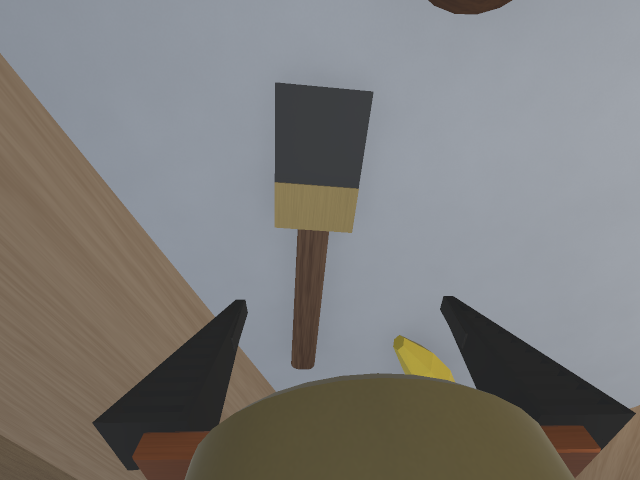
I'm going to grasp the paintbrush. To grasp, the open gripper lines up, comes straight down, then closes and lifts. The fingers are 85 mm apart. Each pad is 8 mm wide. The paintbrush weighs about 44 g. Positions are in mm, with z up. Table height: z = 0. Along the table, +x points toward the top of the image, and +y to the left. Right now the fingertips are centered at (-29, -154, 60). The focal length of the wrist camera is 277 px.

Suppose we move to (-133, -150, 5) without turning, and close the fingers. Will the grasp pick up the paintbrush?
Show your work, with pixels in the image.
Open fingertips: (273, 357) and (381, 356)
Their height above the table: 5 mm
Way in: clear.
The fingers overlap it by 7 mm from their tips.
Width at the pads: 17 mm
Once gripped, the pads press on it head-on.
Weight: about 44 g
Center of mass: (312, 234), 111 mm horizontally from the middle of where it's gripped
The pads can hold that.
Answer: Yes
